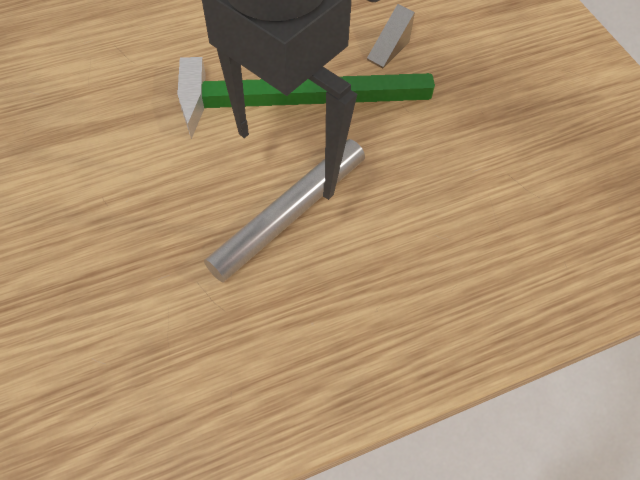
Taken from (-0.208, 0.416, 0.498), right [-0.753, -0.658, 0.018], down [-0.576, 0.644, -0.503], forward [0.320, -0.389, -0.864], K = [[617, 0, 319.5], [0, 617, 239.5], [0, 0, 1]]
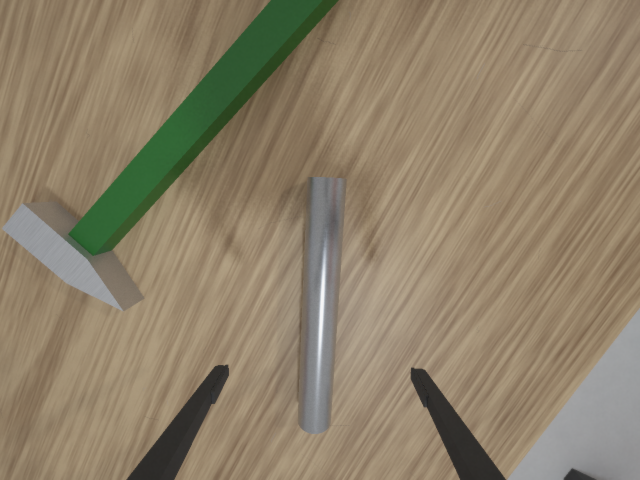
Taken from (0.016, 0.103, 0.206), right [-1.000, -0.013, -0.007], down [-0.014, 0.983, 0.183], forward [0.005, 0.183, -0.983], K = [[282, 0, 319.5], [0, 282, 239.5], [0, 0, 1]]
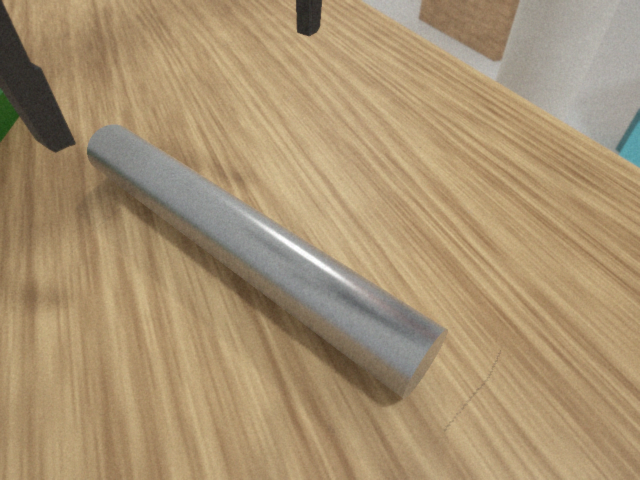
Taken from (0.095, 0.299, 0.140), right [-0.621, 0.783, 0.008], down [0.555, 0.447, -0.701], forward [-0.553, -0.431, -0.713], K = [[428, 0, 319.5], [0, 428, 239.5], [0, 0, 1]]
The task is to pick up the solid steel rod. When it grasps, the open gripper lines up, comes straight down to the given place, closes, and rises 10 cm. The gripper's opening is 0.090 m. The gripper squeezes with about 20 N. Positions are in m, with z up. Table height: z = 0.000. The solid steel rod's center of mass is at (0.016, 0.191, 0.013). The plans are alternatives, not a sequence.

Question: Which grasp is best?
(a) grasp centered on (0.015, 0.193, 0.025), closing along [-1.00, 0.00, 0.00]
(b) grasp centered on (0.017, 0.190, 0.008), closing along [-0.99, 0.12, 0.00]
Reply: (b)

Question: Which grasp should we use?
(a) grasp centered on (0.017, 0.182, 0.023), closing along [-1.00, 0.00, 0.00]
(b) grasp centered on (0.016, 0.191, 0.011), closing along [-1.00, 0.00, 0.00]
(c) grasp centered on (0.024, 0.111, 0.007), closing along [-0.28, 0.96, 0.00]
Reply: (b)

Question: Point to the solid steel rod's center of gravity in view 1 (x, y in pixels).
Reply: (288, 207)
